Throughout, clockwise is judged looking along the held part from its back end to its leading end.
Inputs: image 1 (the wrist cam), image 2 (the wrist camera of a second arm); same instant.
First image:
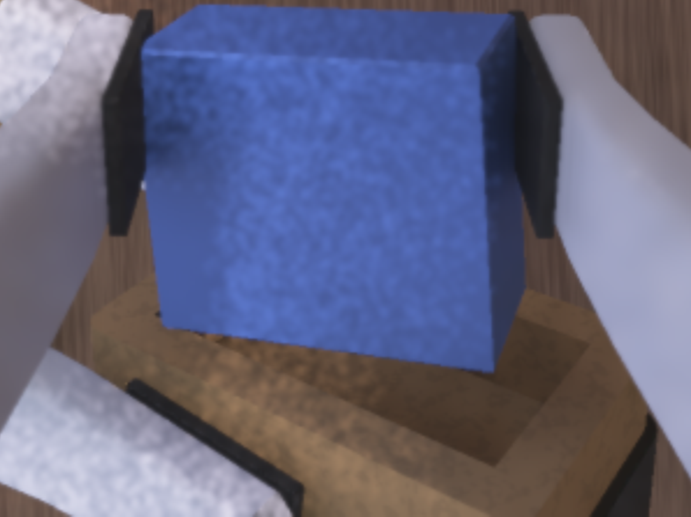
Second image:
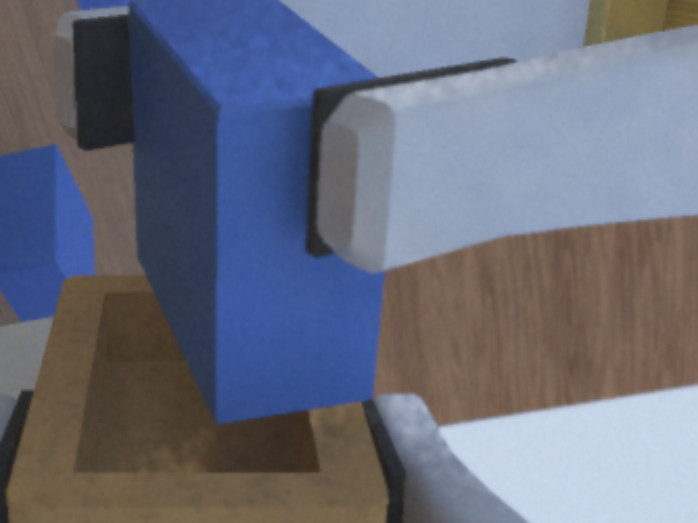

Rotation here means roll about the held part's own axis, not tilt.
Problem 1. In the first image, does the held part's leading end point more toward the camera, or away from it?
Away
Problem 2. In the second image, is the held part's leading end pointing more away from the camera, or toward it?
Away
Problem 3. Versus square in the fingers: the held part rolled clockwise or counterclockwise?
Clockwise
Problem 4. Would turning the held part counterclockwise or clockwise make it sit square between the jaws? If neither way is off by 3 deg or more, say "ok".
Counterclockwise
